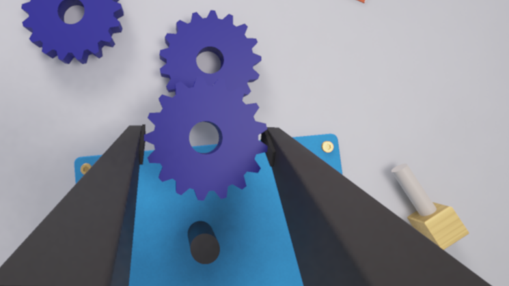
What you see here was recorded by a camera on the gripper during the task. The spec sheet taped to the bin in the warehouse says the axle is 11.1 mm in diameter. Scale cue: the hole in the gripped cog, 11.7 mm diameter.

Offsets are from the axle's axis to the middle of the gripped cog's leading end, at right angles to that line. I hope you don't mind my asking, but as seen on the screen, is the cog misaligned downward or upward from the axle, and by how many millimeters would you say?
Upward, 41.3 mm

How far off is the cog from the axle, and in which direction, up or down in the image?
41.3 mm up
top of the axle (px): (205, 248)
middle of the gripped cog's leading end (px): (203, 137)
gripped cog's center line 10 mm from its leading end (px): (205, 137)
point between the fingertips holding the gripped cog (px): (203, 132)
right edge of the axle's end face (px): (220, 249)
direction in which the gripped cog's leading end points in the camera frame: [0.02, 0.10, 1.00]
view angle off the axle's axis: 15°
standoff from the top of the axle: 2.1 mm
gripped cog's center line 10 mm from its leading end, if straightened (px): (205, 137)
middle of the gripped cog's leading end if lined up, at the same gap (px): (205, 250)
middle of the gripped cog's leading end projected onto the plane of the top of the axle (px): (202, 137)
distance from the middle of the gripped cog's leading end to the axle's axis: 41.3 mm
